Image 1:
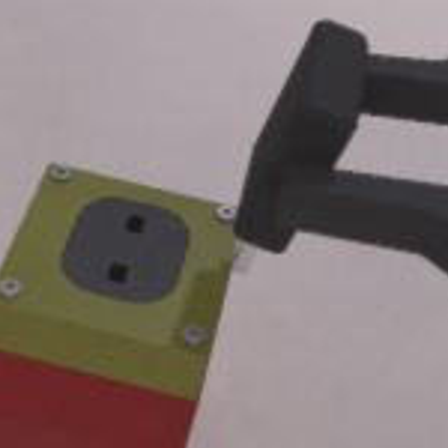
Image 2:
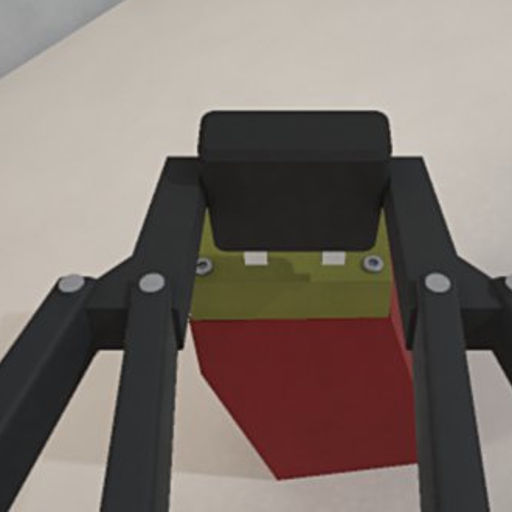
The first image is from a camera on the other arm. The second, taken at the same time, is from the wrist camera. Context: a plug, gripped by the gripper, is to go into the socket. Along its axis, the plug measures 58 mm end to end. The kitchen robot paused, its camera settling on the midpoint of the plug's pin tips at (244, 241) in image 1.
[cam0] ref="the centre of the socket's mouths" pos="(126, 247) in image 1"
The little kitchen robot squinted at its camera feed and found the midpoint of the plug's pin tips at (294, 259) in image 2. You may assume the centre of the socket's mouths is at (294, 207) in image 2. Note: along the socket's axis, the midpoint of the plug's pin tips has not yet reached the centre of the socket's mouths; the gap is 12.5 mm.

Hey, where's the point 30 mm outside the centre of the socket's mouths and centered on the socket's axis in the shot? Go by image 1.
(139, 165)
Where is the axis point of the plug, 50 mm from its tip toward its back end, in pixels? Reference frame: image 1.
(322, 95)
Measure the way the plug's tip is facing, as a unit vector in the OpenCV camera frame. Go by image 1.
[-0.26, 0.59, 0.76]
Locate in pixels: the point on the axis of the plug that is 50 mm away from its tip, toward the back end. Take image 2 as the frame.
(294, 152)
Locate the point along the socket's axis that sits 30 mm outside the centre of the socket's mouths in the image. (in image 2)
(292, 140)
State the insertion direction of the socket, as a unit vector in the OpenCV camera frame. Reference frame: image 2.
[0.03, 0.75, 0.66]
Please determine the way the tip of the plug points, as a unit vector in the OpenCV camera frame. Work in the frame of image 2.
[0.00, 0.63, 0.78]
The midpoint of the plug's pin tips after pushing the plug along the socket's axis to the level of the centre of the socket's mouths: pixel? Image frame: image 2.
(295, 286)
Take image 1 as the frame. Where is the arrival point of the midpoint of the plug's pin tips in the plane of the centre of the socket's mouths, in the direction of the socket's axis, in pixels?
(235, 273)
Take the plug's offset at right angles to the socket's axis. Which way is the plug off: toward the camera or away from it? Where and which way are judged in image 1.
Toward the camera, 1.2 mm.
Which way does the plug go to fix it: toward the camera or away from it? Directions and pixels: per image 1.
Away from the camera, 1.2 mm.
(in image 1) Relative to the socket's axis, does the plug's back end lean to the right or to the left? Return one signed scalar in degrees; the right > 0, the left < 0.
9.9
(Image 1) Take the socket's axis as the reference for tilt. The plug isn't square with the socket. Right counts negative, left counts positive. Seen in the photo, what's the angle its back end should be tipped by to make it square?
9.9°
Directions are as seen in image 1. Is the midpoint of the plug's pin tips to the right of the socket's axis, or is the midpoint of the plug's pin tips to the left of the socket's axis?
right
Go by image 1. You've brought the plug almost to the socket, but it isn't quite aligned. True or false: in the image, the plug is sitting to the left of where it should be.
False
